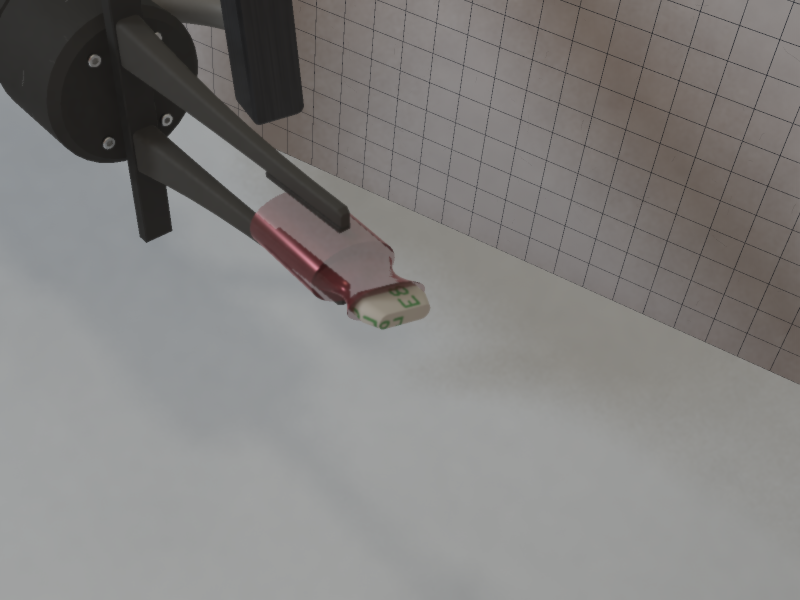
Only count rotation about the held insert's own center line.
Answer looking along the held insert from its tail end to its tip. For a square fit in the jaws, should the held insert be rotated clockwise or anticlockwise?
Clockwise
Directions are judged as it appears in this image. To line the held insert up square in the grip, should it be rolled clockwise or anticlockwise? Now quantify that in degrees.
Anticlockwise, 16°
